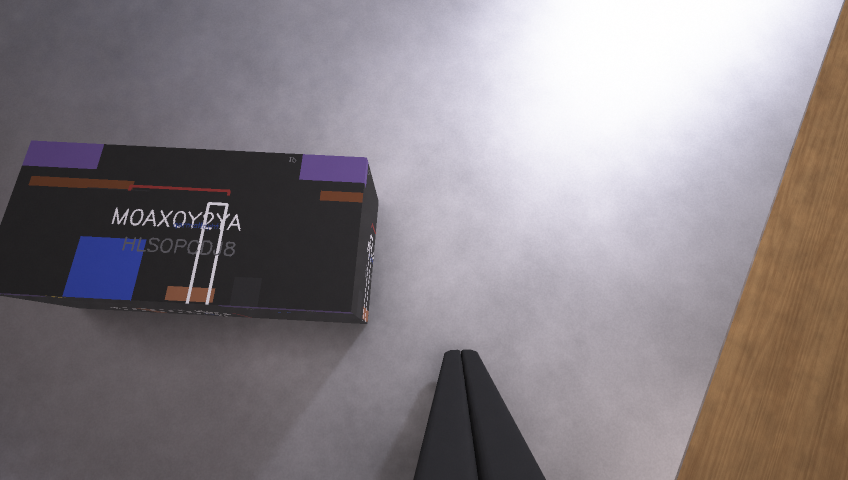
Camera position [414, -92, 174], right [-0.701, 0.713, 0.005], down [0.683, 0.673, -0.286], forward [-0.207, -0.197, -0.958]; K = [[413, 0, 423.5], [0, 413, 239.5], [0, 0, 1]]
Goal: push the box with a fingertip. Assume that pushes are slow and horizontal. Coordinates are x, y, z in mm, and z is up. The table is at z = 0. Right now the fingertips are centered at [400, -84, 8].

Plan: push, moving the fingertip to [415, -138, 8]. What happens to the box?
It slides along with almost no turn.
